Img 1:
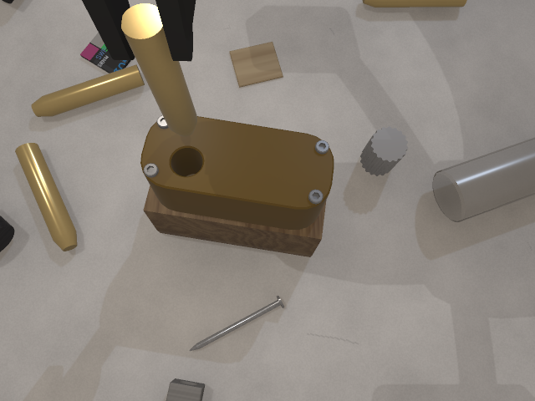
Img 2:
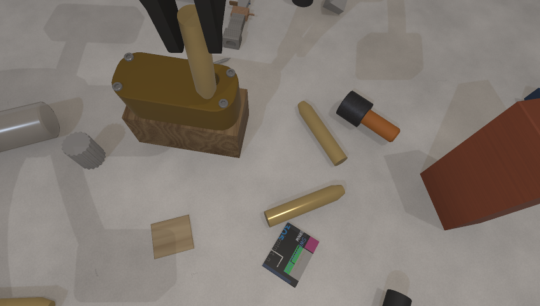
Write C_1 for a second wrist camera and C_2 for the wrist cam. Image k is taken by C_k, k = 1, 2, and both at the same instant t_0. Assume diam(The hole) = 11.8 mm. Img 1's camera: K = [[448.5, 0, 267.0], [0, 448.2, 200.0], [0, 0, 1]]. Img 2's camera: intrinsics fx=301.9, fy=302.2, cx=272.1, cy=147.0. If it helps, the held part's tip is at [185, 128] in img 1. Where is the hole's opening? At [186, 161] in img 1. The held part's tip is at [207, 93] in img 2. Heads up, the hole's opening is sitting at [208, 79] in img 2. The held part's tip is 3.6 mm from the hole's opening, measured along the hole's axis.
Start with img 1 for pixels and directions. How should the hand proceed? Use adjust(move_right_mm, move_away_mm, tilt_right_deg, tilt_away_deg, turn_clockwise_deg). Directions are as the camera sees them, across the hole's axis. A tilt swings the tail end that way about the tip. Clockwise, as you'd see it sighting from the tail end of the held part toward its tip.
adjust(-2.9, -11.3, 3, 0, 0)
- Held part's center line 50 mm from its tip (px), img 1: [149, 38]
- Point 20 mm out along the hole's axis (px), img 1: [178, 135]
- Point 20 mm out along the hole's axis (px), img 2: [202, 57]
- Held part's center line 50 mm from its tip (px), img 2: [194, 28]
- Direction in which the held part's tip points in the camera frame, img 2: [-0.10, 0.36, 0.93]
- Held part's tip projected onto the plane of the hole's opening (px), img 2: [208, 97]
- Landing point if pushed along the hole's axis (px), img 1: [186, 133]
